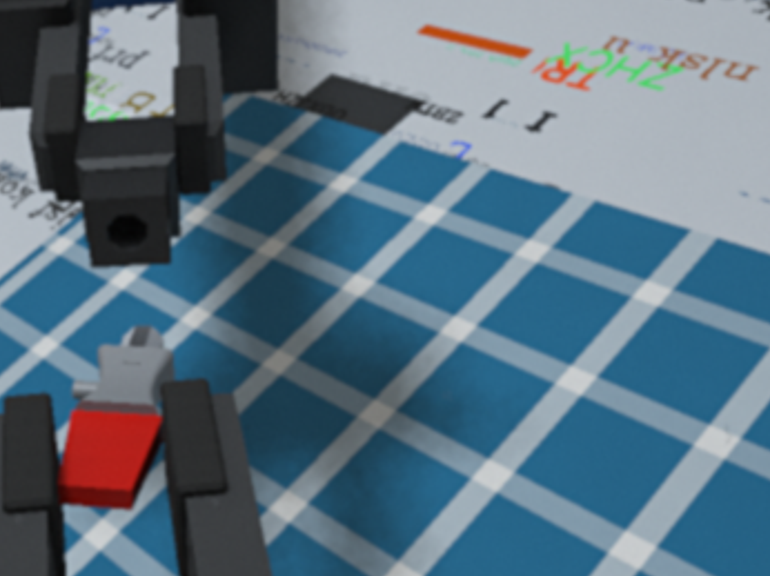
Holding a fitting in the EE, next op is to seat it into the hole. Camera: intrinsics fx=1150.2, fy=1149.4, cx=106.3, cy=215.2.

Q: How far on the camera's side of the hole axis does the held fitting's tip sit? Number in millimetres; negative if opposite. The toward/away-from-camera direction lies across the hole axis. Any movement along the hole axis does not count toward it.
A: 0
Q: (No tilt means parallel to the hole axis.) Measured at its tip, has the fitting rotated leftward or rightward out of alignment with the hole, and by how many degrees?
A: Rightward, 9°
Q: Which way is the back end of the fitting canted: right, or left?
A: It's canted left.
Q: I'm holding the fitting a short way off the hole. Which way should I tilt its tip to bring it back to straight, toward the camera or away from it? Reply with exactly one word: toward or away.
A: toward
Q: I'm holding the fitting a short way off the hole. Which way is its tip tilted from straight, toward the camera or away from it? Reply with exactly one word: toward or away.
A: away
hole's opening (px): [127, 232]
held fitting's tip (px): [145, 338]
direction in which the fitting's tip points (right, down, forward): [0.20, -0.42, 0.89]
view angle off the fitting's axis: 32 deg
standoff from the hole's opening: 25 mm
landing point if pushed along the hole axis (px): [148, 234]
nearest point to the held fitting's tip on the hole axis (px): [121, 336]
